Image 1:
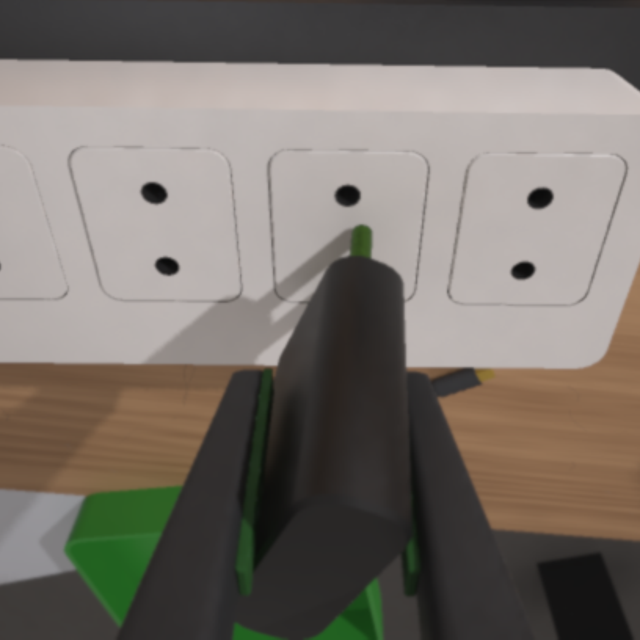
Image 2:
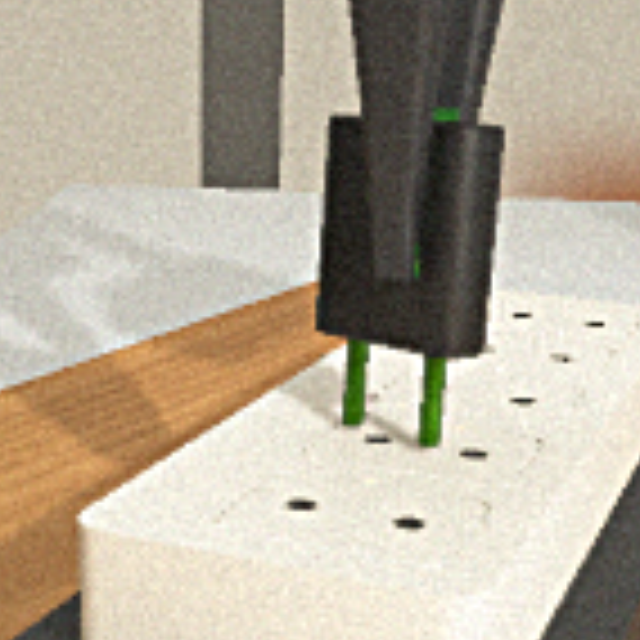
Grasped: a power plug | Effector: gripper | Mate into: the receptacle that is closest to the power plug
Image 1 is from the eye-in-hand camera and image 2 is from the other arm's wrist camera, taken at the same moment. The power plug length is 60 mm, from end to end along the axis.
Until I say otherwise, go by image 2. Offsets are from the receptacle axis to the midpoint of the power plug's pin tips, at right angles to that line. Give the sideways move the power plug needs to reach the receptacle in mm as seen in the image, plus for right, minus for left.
+7 mm
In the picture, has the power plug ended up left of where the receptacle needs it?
Yes
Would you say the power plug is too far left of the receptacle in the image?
Yes
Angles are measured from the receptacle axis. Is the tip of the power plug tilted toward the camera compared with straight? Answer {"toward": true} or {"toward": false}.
{"toward": true}
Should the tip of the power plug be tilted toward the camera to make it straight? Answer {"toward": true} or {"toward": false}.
{"toward": false}
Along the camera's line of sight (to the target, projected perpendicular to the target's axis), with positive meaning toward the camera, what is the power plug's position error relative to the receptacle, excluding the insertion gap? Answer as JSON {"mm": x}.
{"mm": -2}
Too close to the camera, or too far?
Too far.
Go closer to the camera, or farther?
Closer.
